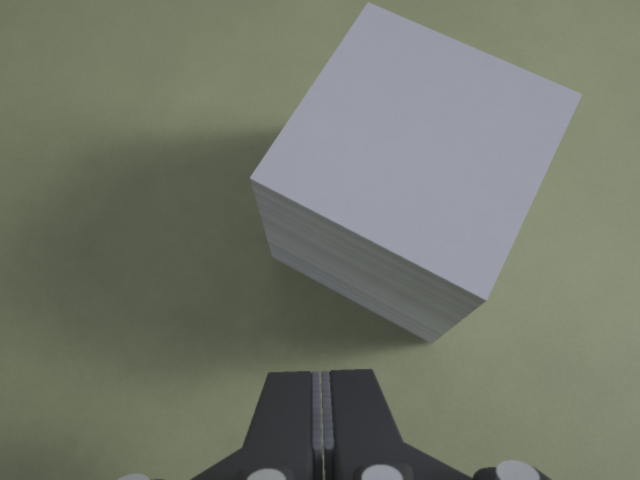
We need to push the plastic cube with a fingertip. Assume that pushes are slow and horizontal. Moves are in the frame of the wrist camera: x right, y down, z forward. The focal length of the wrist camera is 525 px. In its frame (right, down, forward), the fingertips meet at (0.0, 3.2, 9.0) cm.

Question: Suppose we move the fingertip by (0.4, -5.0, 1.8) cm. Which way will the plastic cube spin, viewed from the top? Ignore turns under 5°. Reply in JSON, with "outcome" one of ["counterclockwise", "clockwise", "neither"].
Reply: {"outcome": "clockwise"}

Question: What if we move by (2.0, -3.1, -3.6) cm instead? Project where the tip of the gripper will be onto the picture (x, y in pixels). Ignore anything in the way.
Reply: (520, 245)

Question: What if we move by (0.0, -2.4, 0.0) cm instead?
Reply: (322, 286)

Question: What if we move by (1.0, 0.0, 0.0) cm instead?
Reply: (382, 424)
